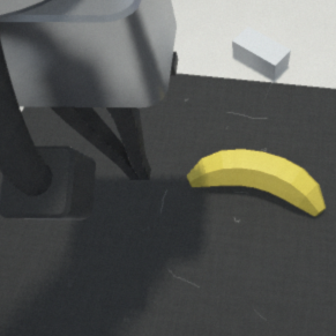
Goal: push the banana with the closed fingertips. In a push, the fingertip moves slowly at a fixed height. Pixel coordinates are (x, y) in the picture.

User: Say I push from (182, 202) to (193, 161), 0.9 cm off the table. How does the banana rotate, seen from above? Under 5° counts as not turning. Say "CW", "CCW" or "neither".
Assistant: CW
